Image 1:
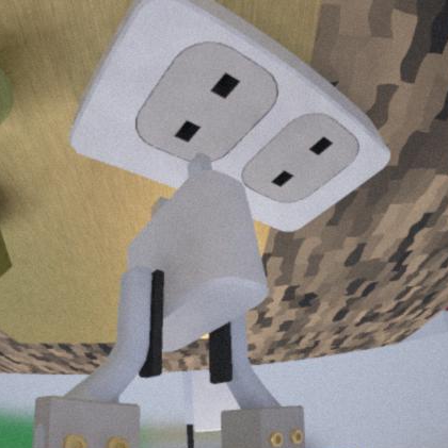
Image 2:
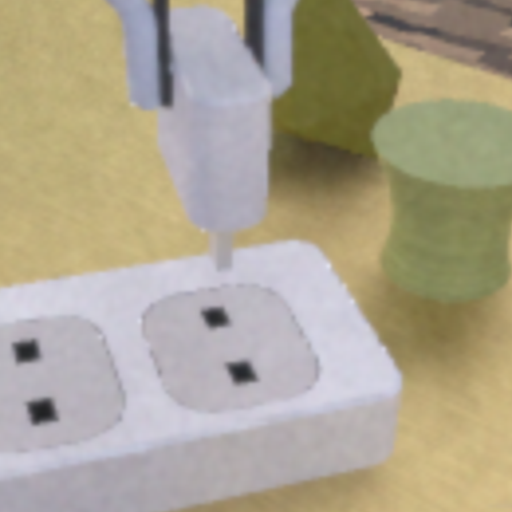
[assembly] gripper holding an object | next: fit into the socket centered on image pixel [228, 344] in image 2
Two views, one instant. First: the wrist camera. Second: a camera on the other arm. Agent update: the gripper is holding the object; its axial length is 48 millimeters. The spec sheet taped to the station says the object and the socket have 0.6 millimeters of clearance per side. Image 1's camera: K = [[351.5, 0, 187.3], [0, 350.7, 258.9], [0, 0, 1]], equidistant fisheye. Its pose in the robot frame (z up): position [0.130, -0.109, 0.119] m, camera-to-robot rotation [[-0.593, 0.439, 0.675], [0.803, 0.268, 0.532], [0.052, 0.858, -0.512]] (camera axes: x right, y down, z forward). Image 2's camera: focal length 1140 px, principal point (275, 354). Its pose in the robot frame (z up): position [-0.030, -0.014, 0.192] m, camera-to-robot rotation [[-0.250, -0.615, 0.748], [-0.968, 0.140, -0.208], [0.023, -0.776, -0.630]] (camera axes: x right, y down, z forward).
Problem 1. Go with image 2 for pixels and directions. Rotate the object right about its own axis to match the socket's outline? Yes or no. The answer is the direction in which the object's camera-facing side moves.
Yes

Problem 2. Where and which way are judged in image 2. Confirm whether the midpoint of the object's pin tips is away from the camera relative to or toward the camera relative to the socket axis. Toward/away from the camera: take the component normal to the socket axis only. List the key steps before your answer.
Image 2: leading end at (209, 236), socket at (228, 344)
Image 1: leading end at (178, 182), socket at (205, 109)
Let g be the gap along the axis, d the offset away from image 2's camera, and s the offset to the right in image 2
s ≈ -4.2 mm
In image 2 it looks 25.7 mm out along the axis: 0.78 g + 0.62 d + 0.01 s = 25.7
In image 1 it looks -12.0 mm across the axis (right is positive): -0.84 d - 0.54 s = -12.0
Solving: g = 19.5 mm, d = 17.0 mm
Answer: Away

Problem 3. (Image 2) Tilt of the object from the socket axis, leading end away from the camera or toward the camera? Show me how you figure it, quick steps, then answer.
If it were straight, the object would be seen about 57° from end-on
It's seen about 54° from end-on
Its tail end leans 57 - 54 = 3° toward the camera, so its leading end points away from the camera
Answer: Away

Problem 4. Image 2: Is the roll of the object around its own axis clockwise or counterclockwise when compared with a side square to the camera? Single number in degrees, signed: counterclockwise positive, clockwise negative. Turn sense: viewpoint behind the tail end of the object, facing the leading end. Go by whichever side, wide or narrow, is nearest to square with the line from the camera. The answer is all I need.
14
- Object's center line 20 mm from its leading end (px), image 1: (182, 231)
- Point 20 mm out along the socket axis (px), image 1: (211, 148)
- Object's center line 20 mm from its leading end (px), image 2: (209, 164)
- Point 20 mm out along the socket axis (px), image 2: (228, 275)
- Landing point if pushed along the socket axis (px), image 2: (210, 301)
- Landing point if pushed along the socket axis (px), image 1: (176, 143)

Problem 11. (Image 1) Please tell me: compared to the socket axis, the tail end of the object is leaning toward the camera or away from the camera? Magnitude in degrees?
2° toward

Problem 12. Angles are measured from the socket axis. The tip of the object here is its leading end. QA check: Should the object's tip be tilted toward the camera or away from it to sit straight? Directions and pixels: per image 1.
The tip should be tilted 2° toward the camera.
